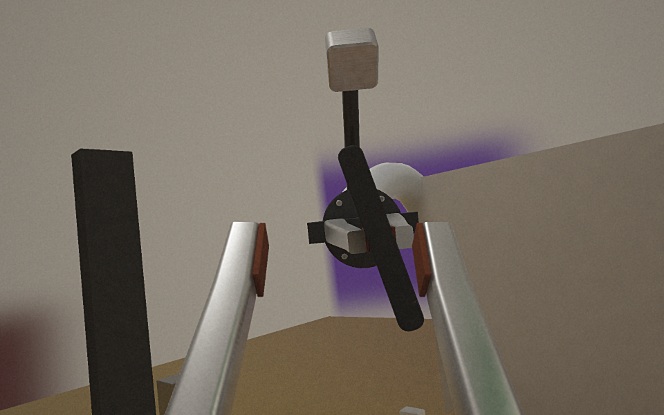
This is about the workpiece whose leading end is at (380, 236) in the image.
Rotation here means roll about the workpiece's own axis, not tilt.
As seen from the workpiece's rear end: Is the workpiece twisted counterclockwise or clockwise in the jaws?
Clockwise
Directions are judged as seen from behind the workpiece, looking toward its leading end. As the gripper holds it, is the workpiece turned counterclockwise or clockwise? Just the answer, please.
Clockwise
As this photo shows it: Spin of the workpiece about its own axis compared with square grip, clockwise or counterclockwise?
Counterclockwise
